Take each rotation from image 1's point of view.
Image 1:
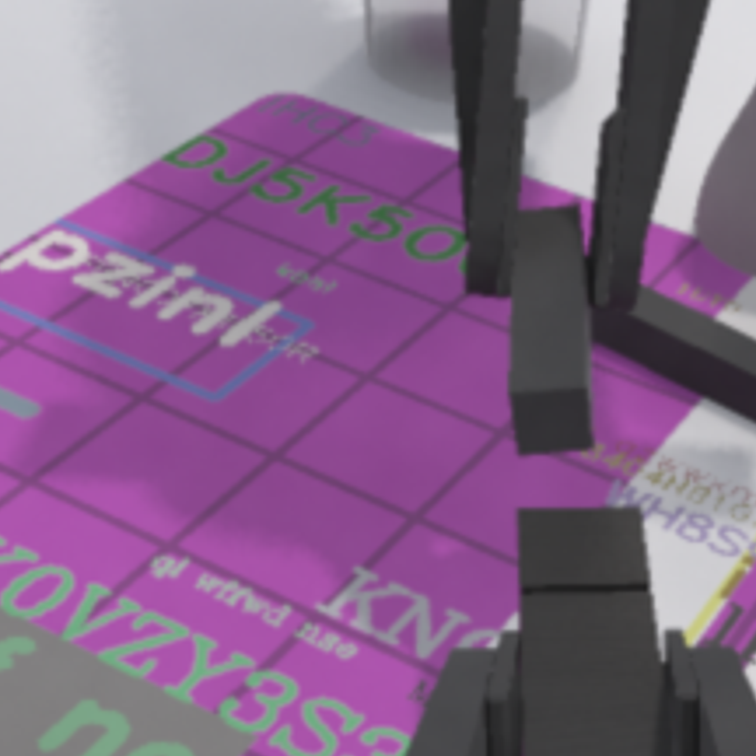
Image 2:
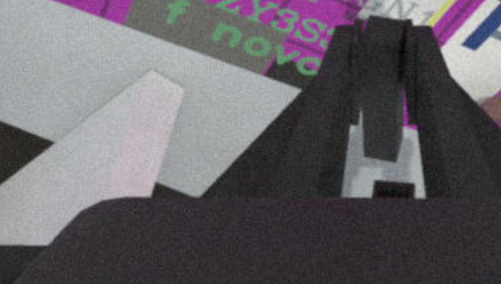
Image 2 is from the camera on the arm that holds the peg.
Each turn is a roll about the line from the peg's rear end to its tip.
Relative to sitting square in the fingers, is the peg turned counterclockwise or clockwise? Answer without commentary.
counterclockwise
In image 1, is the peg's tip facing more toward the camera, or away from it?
toward
